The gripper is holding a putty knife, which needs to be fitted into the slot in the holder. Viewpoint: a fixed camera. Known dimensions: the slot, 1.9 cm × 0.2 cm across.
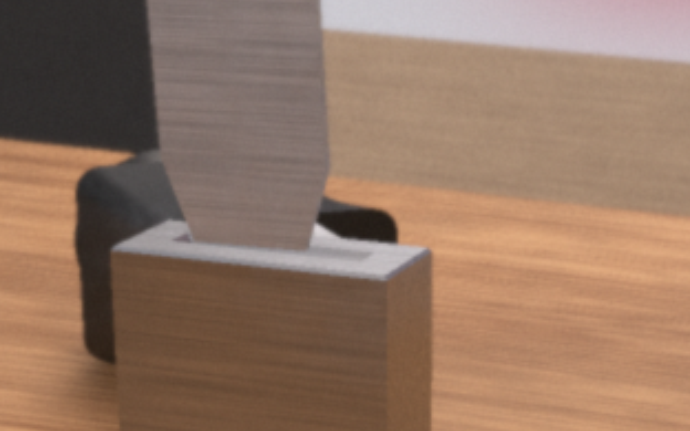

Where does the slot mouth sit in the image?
(272, 246)
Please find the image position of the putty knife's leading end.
(250, 245)
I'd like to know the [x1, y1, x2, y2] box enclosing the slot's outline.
[183, 235, 363, 258]
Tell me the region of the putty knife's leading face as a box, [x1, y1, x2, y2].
[194, 240, 308, 251]
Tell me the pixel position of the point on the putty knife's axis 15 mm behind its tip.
(239, 88)
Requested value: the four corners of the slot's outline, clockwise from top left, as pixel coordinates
(183, 239), (191, 235), (363, 254), (355, 258)
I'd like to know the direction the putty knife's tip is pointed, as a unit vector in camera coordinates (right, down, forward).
[0.01, 0.92, 0.39]
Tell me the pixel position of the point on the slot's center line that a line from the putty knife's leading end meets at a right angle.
(272, 217)
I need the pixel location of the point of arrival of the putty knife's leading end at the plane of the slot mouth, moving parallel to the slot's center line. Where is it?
(251, 275)
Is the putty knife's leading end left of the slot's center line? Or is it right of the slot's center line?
left
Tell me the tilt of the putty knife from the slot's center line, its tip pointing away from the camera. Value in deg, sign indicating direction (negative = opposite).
-1
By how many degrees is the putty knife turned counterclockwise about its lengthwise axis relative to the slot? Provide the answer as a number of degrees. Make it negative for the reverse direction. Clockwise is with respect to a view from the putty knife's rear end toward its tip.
-6
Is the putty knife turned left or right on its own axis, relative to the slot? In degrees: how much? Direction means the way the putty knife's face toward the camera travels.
6 degrees left
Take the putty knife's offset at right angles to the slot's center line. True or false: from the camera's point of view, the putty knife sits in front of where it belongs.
True
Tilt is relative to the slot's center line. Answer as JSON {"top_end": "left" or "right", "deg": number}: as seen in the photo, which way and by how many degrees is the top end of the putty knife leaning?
{"top_end": "left", "deg": 3}
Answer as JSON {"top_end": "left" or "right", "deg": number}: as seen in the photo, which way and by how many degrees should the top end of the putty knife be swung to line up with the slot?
{"top_end": "right", "deg": 3}
